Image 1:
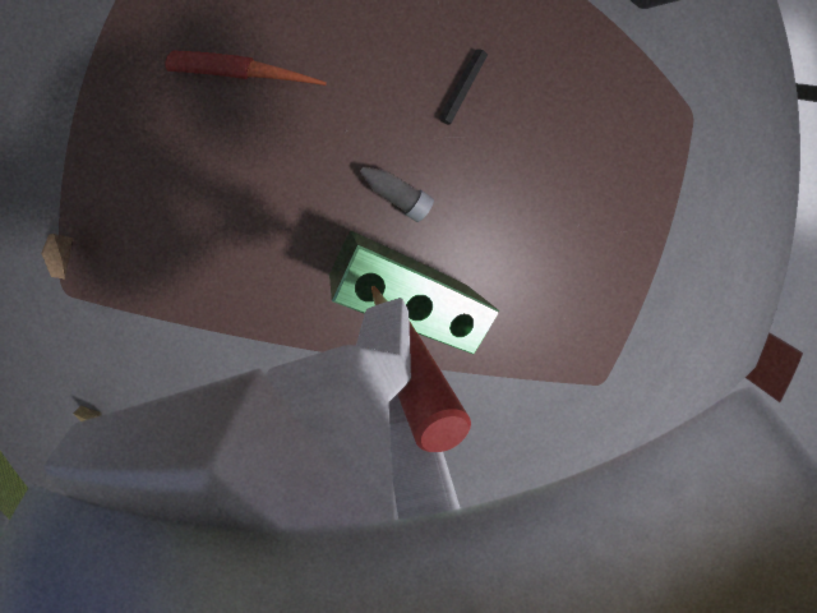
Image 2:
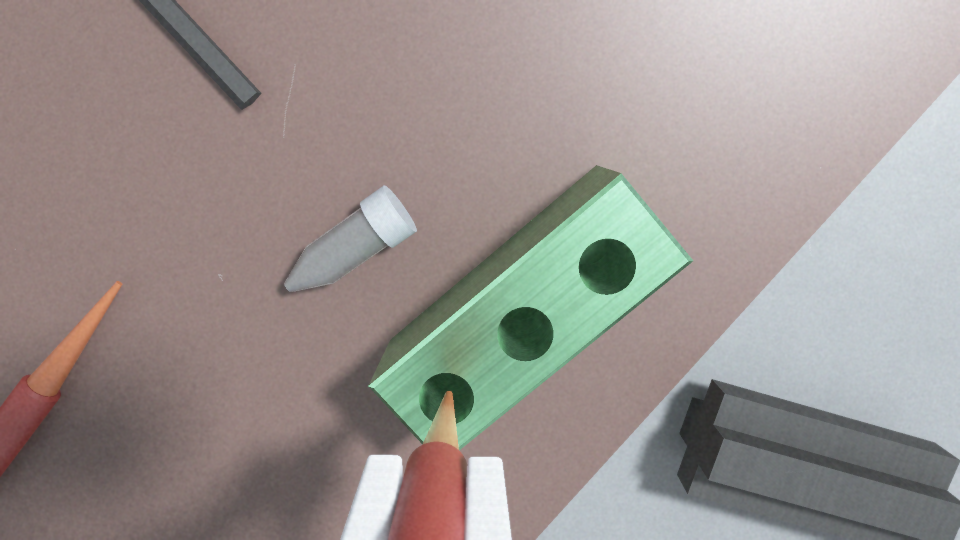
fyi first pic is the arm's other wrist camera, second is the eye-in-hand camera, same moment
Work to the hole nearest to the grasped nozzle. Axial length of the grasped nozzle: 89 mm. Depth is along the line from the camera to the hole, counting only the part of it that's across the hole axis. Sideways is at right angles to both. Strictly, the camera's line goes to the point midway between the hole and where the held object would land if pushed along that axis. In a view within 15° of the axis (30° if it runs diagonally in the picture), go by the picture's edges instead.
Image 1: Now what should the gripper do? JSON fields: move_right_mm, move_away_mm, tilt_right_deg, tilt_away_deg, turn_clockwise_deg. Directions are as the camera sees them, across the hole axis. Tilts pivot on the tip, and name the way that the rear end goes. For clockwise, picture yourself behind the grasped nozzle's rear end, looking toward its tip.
{"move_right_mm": -1.3, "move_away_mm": -0.6, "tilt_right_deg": 0, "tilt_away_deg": 0, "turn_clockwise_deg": 0}
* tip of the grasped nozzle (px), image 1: [373, 287]
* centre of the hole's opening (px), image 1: [370, 287]
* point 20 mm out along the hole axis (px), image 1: [377, 304]
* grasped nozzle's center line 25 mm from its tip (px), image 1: [384, 309]
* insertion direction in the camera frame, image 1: [-0.24, -0.39, 0.89]
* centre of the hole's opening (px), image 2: [446, 399]
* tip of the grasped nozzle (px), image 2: [448, 394]
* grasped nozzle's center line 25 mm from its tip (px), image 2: [442, 435]
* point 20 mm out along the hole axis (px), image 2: [441, 431]
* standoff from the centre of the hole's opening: 0.2 mm
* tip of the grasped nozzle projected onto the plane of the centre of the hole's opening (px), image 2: [448, 394]
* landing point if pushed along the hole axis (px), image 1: [373, 287]
